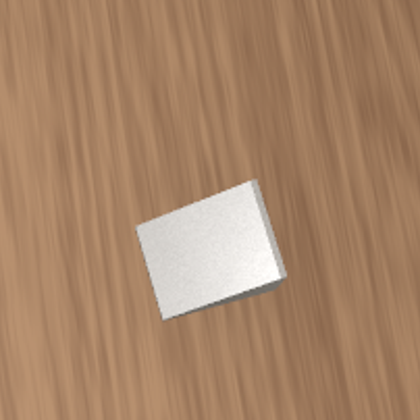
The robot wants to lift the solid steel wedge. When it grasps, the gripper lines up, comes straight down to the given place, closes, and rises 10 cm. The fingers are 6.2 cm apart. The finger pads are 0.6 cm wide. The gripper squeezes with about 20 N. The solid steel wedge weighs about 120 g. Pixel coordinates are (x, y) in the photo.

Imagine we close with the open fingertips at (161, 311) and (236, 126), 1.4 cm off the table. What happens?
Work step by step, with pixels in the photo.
Way in: clear.
The fingers overlap it by 0.3 cm from their tips.
They meet a corner or a slope.
That's too steep for friction to hold.
Answer: It slips out of the fingers as they lift.
